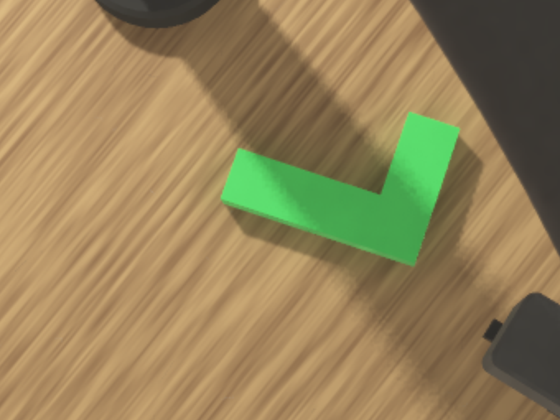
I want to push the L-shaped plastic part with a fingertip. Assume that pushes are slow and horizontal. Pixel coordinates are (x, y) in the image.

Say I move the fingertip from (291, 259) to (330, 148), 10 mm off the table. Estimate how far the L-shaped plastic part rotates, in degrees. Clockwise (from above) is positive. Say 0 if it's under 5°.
39
